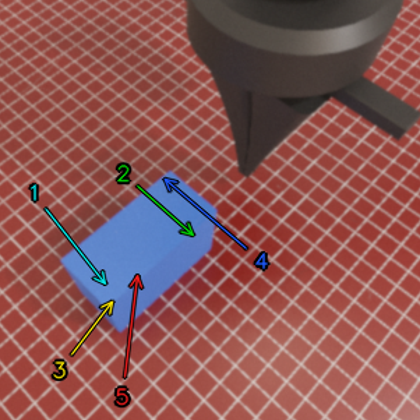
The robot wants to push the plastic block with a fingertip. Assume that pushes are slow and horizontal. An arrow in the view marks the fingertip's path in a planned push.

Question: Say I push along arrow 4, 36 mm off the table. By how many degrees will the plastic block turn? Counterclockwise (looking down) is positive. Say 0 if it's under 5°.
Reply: 42
